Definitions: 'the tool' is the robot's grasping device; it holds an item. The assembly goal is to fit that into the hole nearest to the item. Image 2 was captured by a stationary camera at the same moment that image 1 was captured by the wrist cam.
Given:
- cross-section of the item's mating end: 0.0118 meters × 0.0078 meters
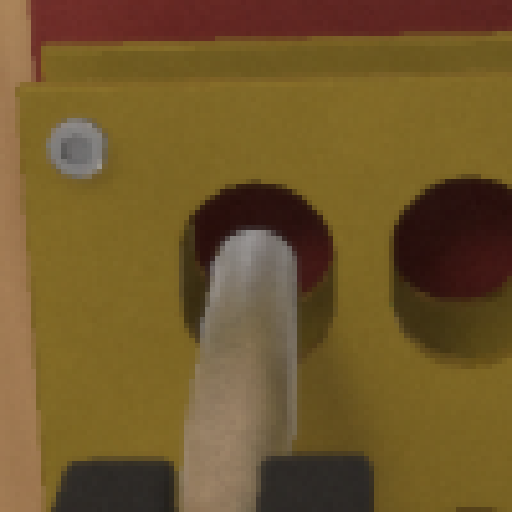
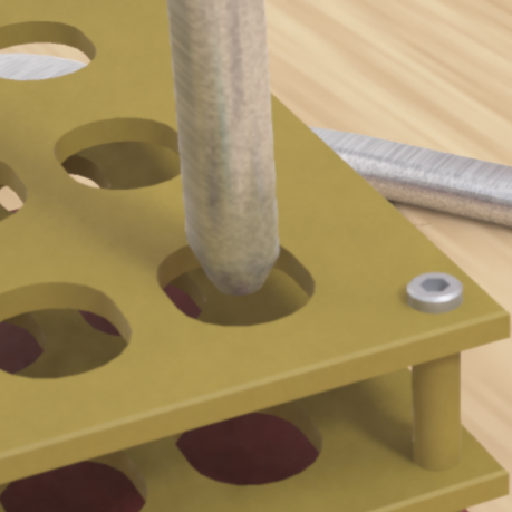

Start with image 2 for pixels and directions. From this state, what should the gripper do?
It's lined up and straight, so guide it straight in.
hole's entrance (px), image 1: x=257, y=279
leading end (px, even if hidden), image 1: x=257, y=279
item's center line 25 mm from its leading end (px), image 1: x=248, y=362
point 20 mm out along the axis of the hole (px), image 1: x=250, y=343
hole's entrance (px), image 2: x=235, y=279
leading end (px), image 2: x=235, y=278
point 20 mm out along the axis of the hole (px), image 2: x=222, y=102
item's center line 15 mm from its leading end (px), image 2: x=225, y=147
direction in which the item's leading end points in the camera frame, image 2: [0.04, 0.86, 0.51]
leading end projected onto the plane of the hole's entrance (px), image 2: x=235, y=279
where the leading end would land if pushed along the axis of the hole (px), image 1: x=257, y=279
